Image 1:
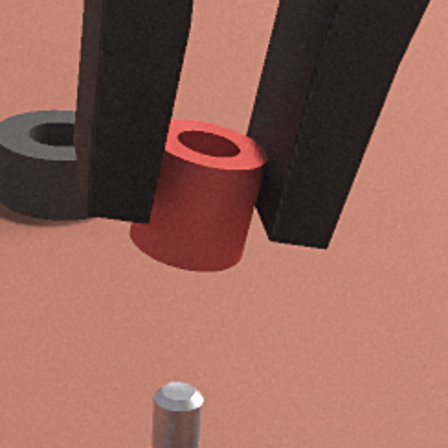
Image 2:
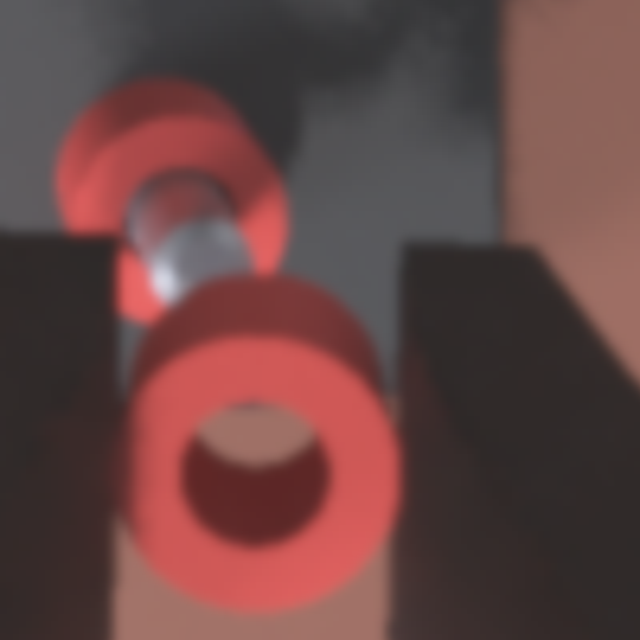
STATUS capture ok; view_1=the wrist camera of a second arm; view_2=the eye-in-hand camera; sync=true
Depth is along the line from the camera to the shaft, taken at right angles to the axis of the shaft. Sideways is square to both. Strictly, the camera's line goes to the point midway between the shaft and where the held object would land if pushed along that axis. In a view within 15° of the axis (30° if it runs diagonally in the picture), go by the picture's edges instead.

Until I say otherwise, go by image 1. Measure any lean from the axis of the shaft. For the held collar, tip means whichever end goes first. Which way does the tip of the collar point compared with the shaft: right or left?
Left

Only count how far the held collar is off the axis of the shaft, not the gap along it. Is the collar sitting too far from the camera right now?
Yes
